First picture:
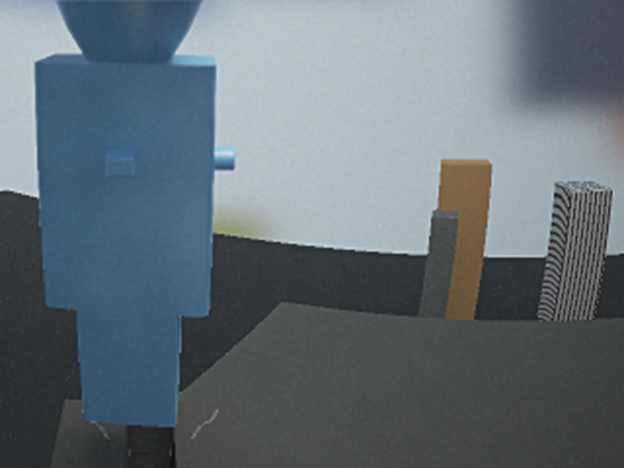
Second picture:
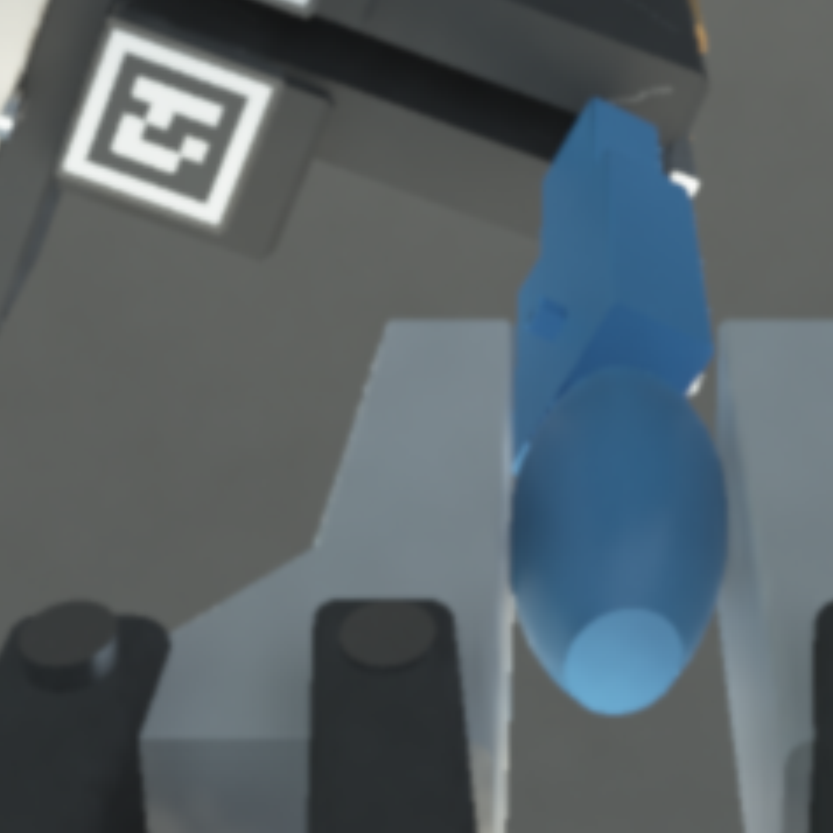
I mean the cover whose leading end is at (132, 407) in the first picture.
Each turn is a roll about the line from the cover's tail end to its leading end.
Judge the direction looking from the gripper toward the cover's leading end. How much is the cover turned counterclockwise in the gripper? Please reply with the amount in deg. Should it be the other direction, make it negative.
-28.1
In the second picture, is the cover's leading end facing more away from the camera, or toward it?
Away
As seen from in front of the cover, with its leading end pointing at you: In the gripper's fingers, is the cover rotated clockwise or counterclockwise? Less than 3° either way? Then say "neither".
Counterclockwise
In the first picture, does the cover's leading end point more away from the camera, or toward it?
Away
